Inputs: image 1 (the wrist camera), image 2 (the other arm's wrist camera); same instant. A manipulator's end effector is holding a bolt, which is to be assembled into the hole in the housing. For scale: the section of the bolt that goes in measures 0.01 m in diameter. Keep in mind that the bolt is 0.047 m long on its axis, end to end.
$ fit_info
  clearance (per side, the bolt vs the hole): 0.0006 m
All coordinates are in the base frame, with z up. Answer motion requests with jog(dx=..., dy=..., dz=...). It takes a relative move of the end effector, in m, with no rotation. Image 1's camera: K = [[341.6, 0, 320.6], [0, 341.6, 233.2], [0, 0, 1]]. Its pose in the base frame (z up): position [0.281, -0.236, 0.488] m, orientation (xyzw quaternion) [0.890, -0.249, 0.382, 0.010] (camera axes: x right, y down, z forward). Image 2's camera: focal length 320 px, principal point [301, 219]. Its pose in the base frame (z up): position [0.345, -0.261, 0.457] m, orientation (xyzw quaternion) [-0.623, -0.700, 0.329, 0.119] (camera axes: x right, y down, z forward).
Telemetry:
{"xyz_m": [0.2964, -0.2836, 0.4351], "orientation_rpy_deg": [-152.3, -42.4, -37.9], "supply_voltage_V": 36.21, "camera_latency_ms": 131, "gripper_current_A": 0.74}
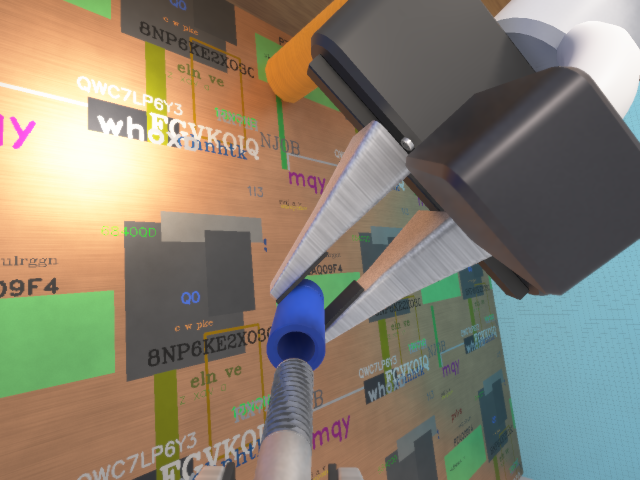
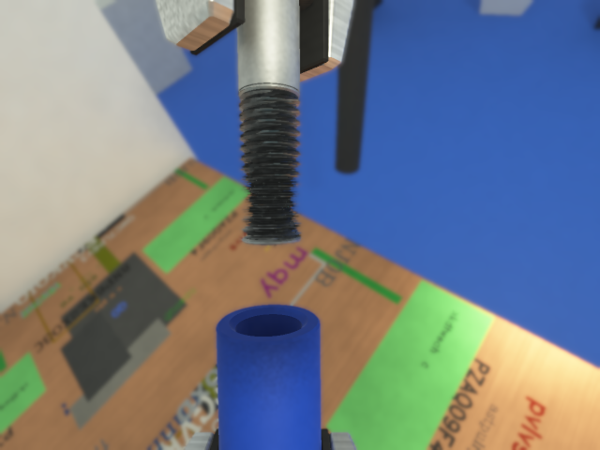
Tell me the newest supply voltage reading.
36.21 V
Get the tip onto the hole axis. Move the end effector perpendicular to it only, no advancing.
jog(dx=-0.0008, dy=-0.0013, dz=-0.0009)
